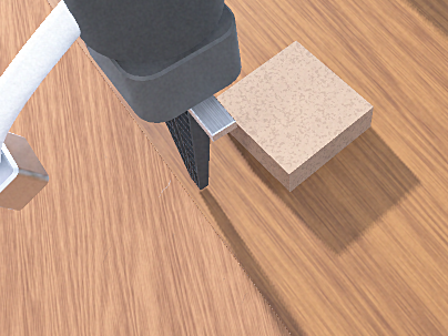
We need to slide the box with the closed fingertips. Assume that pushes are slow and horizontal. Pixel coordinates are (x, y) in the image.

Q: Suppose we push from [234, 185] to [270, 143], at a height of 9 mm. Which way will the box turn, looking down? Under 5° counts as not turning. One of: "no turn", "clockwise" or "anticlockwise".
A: no turn
